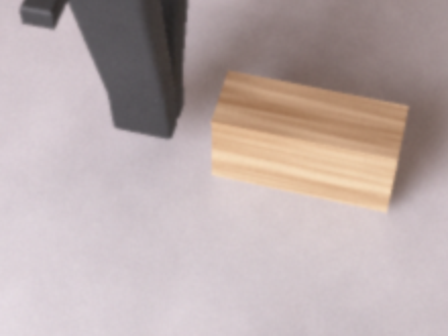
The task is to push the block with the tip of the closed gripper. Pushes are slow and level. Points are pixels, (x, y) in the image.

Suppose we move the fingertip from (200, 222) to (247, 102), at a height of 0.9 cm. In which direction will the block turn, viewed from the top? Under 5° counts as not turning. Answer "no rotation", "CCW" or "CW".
CW
